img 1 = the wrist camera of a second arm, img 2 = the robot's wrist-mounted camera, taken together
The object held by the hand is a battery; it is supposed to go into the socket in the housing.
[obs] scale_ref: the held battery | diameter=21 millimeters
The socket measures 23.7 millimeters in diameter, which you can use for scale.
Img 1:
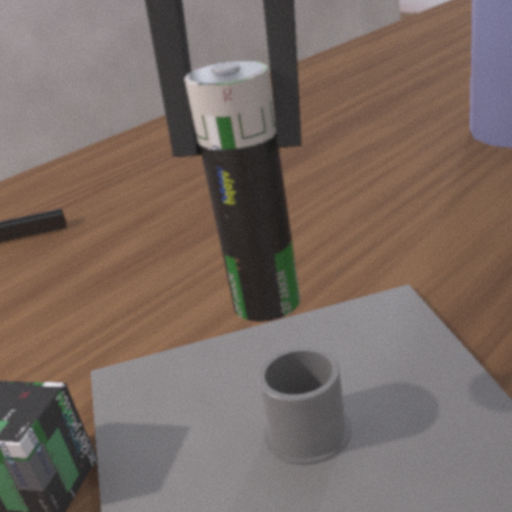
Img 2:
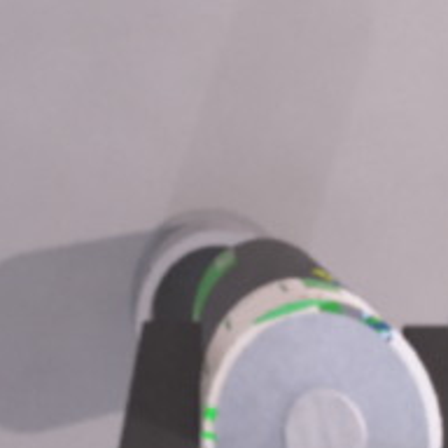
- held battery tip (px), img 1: (267, 303)
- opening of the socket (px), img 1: (298, 371)
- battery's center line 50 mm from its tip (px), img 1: (239, 148)
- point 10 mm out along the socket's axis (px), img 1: (295, 348)
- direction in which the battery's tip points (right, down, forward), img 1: [0.10, 0.82, 0.57]
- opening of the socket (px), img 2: (217, 322)
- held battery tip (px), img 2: (265, 317)
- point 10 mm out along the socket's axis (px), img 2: (219, 331)
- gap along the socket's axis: 32.3 mm
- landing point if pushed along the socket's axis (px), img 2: (252, 290)
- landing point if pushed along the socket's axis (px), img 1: (281, 382)
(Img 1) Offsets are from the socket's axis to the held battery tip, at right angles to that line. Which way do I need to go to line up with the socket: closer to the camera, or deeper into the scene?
Deeper into the scene.
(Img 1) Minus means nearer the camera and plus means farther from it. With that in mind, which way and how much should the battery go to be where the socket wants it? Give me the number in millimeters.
+4.2 mm
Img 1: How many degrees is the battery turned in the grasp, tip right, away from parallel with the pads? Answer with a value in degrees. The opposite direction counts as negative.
1
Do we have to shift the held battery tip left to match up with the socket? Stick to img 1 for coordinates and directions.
no
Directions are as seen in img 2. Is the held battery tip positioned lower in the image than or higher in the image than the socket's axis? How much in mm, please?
higher, 4.7 mm
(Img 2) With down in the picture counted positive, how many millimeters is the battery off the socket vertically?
-4.7 mm
